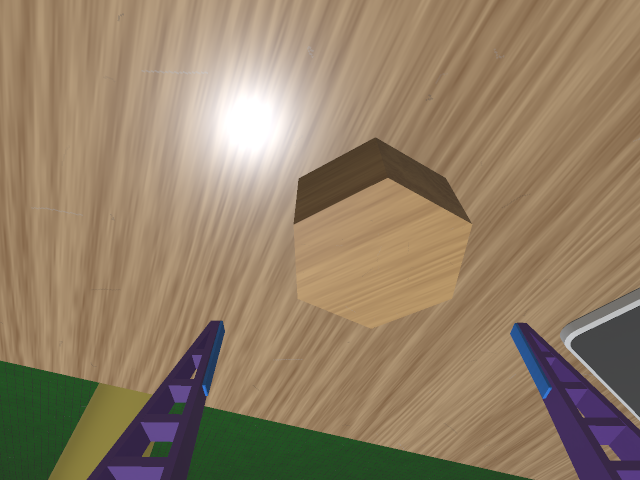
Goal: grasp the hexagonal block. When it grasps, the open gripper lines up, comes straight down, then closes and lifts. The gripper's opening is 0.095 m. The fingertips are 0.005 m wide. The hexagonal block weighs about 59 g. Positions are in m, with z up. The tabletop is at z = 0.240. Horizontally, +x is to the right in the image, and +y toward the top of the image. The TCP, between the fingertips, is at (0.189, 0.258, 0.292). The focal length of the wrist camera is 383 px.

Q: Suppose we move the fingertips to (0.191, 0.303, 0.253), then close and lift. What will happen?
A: A finger catches its edge, and pushes it aside.

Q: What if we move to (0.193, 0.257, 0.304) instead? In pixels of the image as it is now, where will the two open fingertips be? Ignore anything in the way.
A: (231, 358) and (542, 360)

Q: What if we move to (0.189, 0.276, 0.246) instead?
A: (241, 206) and (479, 208)

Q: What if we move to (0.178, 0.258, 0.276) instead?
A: (204, 290) and (465, 292)

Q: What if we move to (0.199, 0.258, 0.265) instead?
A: (263, 272) and (508, 274)

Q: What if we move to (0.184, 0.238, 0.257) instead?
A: (235, 295) and (453, 297)

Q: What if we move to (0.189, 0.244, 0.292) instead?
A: (230, 353) and (500, 355)
